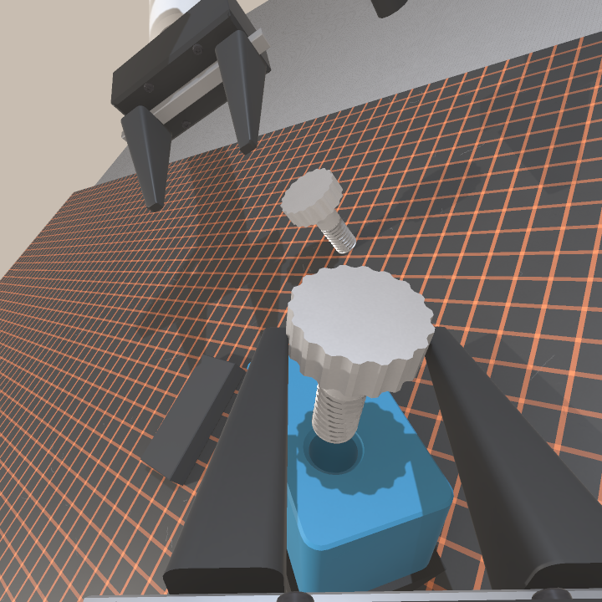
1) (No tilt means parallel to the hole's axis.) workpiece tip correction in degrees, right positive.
5
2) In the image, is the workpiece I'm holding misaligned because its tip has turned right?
No
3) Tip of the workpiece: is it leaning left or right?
Left.
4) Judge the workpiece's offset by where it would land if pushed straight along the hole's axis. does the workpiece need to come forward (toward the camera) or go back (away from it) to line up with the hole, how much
forward, 2.3 mm
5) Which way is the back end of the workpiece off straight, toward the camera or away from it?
Toward the camera, by 5°.
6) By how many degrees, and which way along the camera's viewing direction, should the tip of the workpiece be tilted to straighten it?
5° toward the camera
